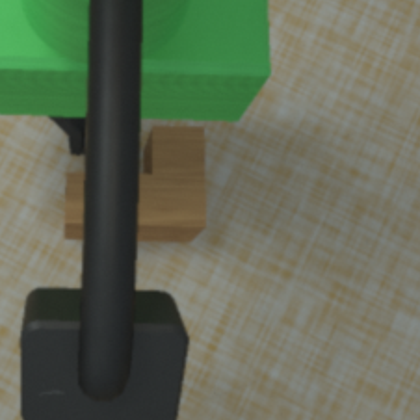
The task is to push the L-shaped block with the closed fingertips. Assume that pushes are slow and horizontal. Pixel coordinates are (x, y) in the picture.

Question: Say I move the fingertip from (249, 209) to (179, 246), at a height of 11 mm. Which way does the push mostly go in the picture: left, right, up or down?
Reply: left

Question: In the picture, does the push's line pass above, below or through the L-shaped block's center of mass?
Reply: Below it

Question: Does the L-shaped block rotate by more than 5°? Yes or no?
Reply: Yes
